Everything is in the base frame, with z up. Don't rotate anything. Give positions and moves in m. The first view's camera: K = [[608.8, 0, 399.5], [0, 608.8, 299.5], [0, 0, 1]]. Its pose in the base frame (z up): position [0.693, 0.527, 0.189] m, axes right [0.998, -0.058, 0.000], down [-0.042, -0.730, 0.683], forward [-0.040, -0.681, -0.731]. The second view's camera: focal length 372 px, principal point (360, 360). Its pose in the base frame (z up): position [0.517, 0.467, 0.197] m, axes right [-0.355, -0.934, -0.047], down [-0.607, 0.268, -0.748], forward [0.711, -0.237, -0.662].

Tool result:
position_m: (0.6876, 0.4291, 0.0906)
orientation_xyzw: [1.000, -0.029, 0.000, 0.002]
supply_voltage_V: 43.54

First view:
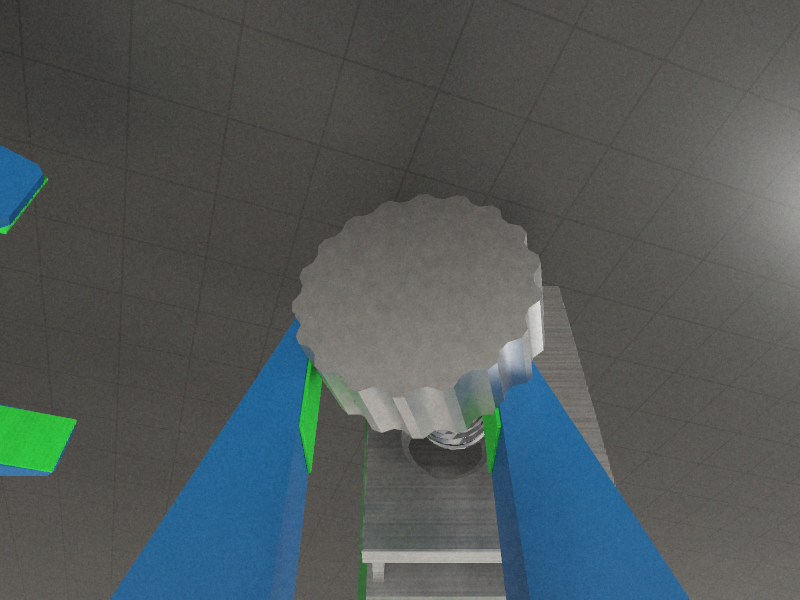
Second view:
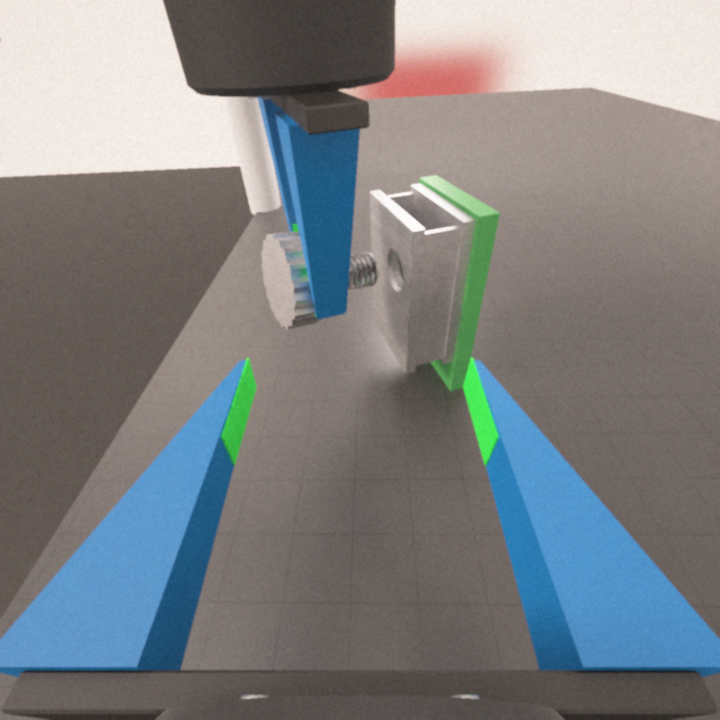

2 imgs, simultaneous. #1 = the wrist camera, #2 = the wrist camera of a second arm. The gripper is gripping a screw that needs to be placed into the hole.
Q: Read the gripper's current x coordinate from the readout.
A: 0.6876
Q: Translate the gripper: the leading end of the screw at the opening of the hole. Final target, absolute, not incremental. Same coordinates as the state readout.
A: (0.6851, 0.4145, 0.0877)
